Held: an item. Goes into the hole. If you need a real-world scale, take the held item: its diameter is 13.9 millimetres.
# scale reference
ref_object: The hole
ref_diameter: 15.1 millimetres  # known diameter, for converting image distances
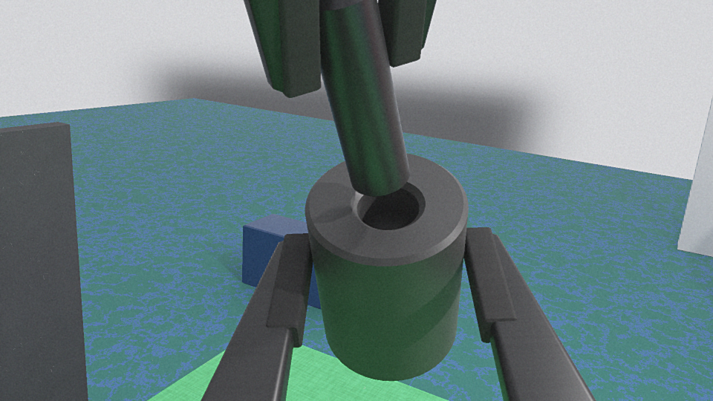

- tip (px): [381, 182]
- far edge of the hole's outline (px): [386, 182]
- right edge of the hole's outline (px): [419, 202]
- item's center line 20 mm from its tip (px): [364, 110]
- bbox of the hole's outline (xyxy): [356, 182, 419, 225]
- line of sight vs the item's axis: 52 degrees
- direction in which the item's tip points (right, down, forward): [0.20, 0.76, 0.62]
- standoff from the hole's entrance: 0.0057 m
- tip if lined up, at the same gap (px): [387, 185]
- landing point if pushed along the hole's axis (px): [382, 199]

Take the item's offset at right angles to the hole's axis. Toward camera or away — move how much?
1.2 mm toward the camera.

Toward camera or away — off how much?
1.2 mm away from the camera.

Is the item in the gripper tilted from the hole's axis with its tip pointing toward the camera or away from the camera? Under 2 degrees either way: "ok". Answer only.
toward

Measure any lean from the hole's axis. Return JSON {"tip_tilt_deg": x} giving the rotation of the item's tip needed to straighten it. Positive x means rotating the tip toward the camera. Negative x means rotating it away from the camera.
{"tip_tilt_deg": -3}

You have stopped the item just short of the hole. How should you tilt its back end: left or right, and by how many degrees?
Right, 8°

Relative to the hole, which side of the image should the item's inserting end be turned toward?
Left
